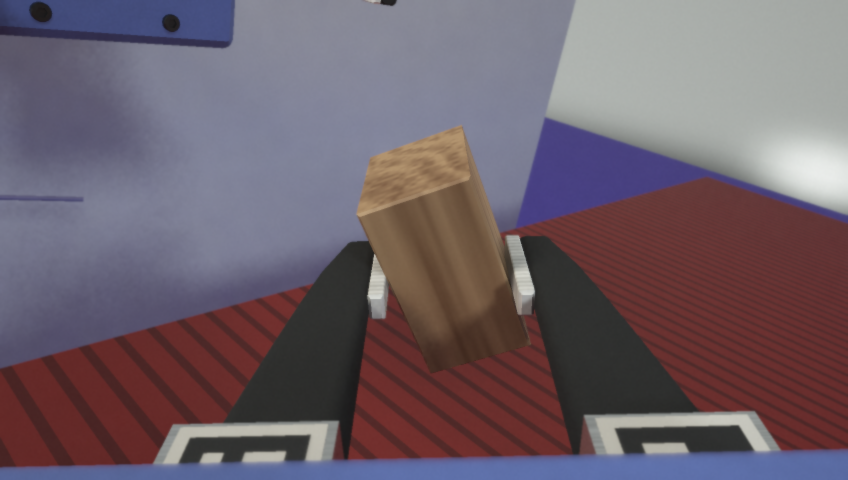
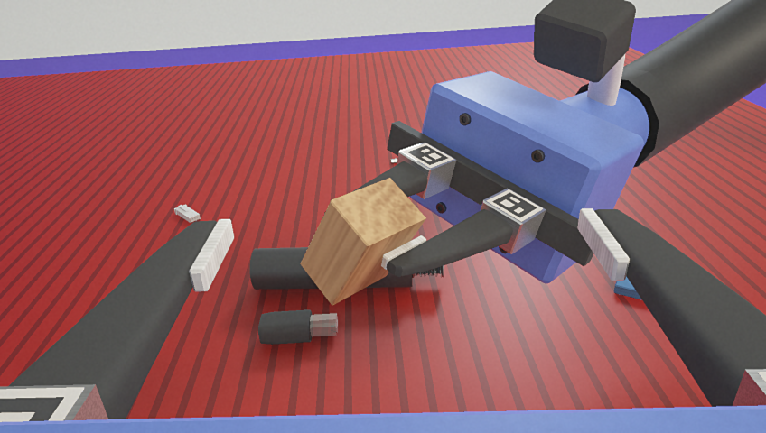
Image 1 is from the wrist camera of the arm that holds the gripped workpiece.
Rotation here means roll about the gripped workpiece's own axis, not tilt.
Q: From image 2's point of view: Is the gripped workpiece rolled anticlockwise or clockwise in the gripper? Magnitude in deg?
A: clockwise, 18°
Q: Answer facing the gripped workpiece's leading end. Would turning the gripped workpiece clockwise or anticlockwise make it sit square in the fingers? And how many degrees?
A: anticlockwise, 18°
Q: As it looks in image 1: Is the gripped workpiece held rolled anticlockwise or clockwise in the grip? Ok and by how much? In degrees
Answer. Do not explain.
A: anticlockwise, 18°
